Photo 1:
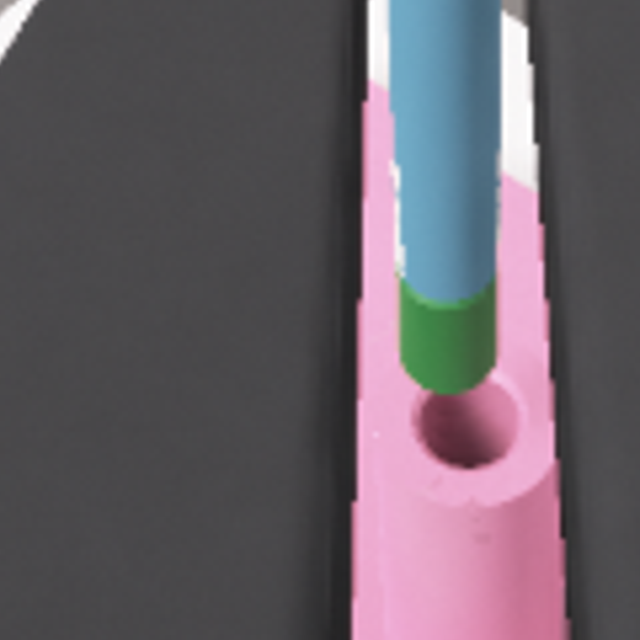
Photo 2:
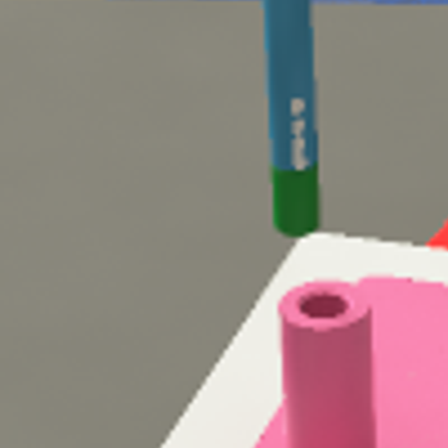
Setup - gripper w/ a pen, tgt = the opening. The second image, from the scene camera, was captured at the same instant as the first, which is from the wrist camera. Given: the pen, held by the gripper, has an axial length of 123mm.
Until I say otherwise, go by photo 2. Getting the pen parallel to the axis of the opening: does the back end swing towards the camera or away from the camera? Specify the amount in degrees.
0°
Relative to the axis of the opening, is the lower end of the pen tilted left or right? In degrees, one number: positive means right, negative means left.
0
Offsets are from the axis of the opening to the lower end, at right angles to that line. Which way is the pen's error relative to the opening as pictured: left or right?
Left
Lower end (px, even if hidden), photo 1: (448, 356)
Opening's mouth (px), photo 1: (469, 416)
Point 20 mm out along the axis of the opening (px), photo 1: (467, 261)
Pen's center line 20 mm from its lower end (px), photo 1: (446, 187)
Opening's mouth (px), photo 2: (324, 303)
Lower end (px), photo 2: (297, 229)
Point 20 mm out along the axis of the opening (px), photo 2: (319, 191)
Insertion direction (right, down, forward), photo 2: [-0.01, 0.88, 0.48]
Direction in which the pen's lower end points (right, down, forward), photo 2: [-0.02, 0.87, 0.49]
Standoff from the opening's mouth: 13.4 mm
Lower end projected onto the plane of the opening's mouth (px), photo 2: (301, 304)
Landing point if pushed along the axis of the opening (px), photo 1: (451, 458)
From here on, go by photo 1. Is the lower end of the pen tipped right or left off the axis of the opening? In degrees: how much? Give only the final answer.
0°
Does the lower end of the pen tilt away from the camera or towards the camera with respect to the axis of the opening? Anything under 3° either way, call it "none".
none
